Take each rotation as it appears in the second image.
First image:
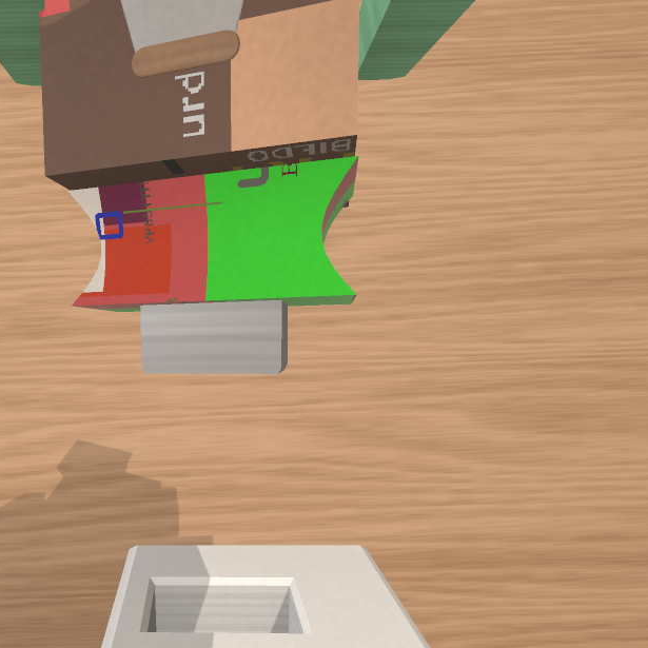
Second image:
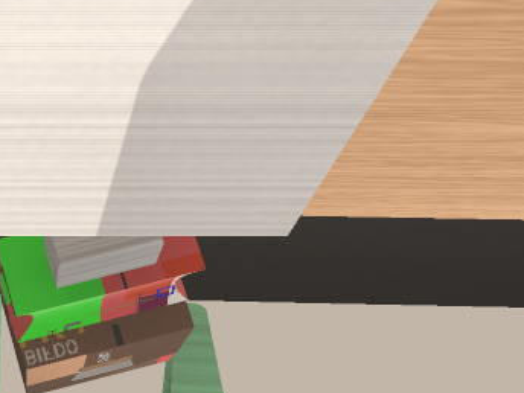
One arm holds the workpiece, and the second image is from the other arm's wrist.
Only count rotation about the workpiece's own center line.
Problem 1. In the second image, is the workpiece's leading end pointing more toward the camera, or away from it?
toward
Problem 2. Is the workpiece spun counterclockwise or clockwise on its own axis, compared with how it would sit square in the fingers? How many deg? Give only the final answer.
18 degrees counterclockwise
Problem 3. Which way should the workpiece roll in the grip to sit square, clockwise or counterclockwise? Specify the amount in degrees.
18 degrees clockwise
